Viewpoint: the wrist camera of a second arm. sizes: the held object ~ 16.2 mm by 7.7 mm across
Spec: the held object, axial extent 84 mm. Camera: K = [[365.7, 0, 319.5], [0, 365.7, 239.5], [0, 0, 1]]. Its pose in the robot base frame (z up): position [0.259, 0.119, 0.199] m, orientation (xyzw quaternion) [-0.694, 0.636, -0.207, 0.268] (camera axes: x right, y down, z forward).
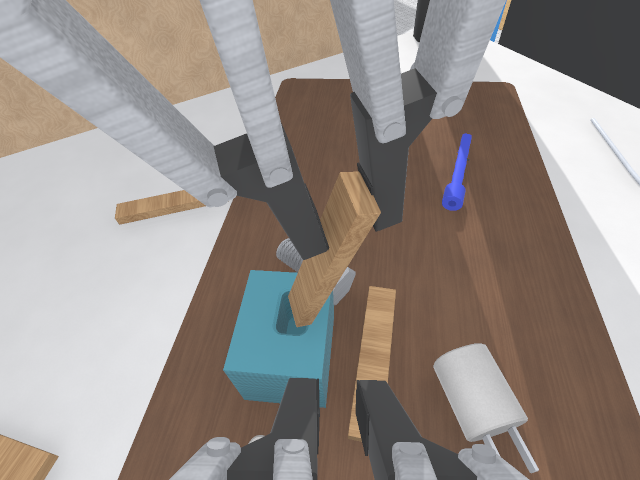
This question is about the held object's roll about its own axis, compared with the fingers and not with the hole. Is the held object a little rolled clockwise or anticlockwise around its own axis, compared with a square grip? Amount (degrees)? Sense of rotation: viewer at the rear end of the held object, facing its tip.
clockwise, 2.7°
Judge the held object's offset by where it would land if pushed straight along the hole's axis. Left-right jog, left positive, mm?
3.1 mm
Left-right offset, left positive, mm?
-3.1 mm
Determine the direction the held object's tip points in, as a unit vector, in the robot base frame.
[0.04, 0.31, -0.95]
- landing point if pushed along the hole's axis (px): (300, 312)
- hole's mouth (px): (293, 310)
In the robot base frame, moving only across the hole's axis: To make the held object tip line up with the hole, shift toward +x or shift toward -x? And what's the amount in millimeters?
+x, 0.9 mm
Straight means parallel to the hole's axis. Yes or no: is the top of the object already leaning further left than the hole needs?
no
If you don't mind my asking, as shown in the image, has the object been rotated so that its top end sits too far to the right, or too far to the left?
Its top end sits 16.1° too far to the right.
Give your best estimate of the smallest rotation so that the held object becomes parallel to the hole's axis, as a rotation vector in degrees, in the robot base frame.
[-18, 2, 0]
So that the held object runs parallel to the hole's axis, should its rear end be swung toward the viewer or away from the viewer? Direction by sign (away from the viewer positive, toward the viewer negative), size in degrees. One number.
8.3
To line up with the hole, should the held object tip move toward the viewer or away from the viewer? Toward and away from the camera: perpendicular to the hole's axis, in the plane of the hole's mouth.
away
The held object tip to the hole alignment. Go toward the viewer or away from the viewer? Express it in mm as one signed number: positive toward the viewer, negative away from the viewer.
-2.0
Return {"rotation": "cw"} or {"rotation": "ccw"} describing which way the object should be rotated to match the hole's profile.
{"rotation": "cw"}
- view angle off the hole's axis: 29.4°
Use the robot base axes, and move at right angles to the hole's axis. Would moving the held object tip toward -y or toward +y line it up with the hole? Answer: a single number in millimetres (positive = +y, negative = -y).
3.6
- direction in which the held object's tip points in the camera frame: [-0.25, 0.56, 0.79]
